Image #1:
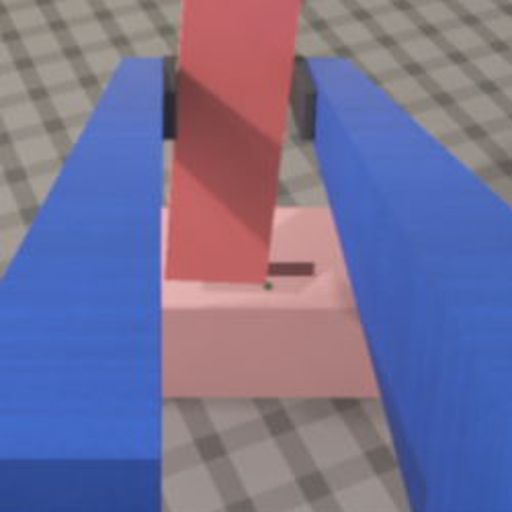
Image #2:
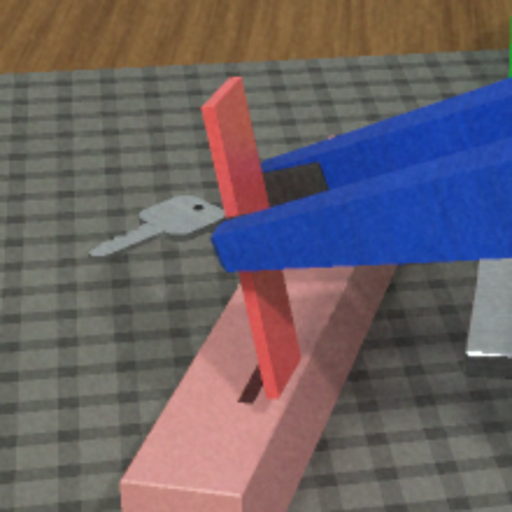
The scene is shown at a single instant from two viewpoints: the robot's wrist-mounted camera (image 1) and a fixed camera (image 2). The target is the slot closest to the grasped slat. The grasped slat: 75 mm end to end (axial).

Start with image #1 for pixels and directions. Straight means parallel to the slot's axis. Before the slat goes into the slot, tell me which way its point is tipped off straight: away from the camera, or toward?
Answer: Toward
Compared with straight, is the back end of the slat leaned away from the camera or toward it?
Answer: Away from the camera
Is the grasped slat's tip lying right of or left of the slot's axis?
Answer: left
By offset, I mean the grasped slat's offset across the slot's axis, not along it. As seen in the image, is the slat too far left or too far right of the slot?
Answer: Too far left
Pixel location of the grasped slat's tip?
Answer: (214, 278)
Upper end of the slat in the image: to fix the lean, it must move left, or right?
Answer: left
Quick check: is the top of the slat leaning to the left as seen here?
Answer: No.
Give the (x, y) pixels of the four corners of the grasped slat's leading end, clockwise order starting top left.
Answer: (164, 271), (264, 275), (265, 285), (164, 281)
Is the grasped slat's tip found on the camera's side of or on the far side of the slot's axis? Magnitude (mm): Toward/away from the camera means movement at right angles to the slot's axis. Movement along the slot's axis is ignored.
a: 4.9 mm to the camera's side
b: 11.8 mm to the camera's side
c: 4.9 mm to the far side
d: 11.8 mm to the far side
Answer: b
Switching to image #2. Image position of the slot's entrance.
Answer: (257, 380)
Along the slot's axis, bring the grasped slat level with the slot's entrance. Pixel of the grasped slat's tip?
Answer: (285, 410)
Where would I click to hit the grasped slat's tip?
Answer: (284, 379)
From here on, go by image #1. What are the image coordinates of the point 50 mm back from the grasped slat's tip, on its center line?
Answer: (235, 53)
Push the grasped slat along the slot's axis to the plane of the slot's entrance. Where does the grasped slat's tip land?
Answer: (213, 308)
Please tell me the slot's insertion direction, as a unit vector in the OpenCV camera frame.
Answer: [0.00, 0.80, 0.60]
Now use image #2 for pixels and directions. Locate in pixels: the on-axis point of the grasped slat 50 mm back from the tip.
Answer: (243, 191)
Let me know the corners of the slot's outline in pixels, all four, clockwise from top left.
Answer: (261, 357), (276, 359), (253, 404), (237, 402)
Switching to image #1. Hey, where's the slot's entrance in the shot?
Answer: (265, 269)
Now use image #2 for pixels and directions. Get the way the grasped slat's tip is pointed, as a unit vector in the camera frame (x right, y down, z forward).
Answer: [0.13, 0.91, 0.38]
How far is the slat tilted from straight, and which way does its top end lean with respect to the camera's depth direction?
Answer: 6 degrees, top end away from the camera
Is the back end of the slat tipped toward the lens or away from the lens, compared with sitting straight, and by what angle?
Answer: Away from the lens, 6°
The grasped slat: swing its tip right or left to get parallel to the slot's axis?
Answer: left
